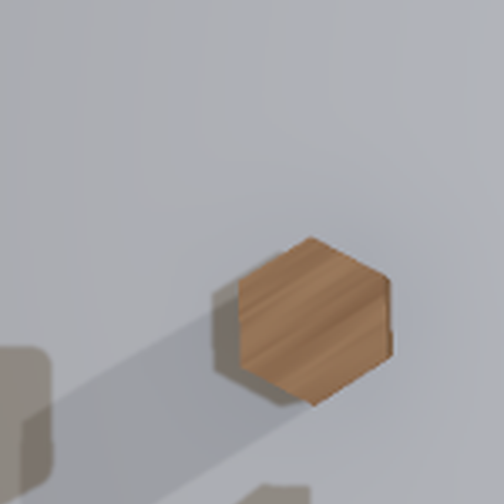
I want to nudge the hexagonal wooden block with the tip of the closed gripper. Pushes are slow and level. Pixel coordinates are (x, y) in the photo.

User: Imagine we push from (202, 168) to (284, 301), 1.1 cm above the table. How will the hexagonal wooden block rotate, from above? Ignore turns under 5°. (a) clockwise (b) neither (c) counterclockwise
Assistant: c
